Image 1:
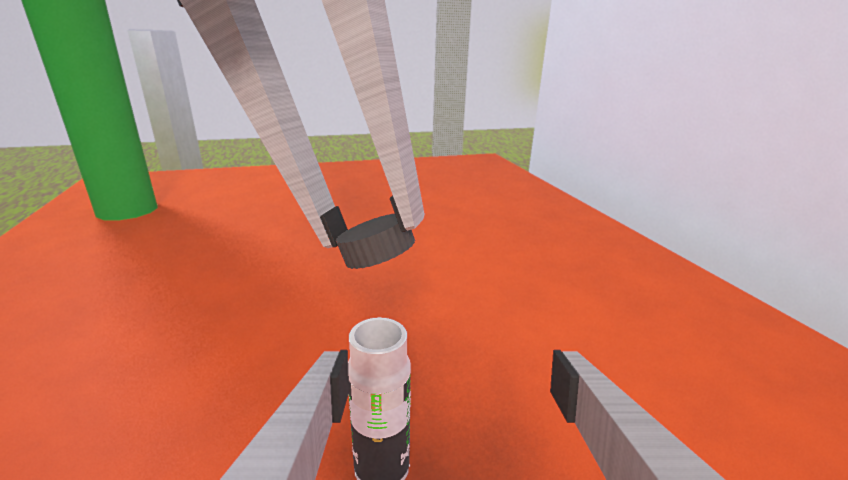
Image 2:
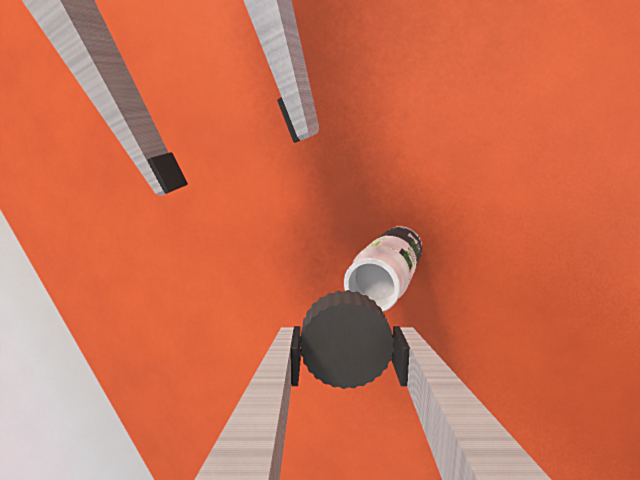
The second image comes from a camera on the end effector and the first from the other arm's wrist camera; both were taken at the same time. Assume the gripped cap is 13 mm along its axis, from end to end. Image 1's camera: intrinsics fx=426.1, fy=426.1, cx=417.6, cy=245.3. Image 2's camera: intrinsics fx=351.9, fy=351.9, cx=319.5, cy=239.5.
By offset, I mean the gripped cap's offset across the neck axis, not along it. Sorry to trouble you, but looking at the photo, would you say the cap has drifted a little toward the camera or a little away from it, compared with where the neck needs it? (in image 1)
away
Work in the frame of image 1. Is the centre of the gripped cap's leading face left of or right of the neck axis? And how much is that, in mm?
2 mm right
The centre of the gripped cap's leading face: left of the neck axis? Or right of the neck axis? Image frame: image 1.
right
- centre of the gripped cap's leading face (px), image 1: [380, 252]
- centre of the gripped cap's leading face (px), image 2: [344, 330]
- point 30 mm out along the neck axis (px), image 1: [376, 282]
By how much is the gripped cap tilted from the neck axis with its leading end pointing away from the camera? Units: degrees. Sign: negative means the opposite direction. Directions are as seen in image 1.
-10
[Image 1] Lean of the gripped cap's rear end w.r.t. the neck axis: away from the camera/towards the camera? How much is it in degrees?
10° away
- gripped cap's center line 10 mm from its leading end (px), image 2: [346, 343]
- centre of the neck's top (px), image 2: [370, 286]
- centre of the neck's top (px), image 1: [378, 334]
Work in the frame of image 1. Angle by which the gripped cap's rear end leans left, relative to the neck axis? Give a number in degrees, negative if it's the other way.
19
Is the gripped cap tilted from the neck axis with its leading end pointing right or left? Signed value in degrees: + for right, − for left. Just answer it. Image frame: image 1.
19
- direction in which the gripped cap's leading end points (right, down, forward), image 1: [0.32, 0.90, 0.29]
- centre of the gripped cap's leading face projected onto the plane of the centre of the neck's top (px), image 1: [382, 328]
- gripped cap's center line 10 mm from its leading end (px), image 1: [373, 232]
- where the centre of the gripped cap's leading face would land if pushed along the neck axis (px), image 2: [369, 295]
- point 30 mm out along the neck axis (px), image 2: [355, 306]
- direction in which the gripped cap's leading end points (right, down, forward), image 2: [0.00, -0.22, 0.98]
